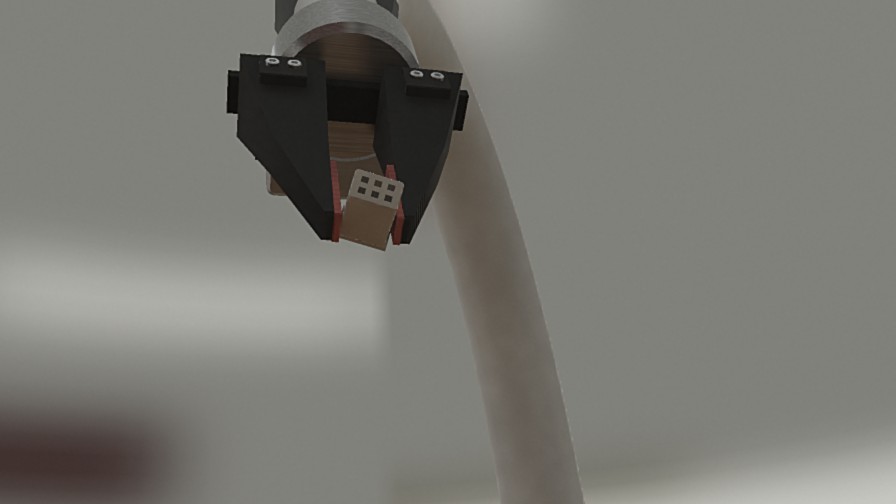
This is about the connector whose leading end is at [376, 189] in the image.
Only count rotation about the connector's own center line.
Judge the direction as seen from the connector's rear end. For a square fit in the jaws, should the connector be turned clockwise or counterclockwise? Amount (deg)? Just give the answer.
clockwise, 15°
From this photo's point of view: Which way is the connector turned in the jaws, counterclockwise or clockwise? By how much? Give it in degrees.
clockwise, 15°
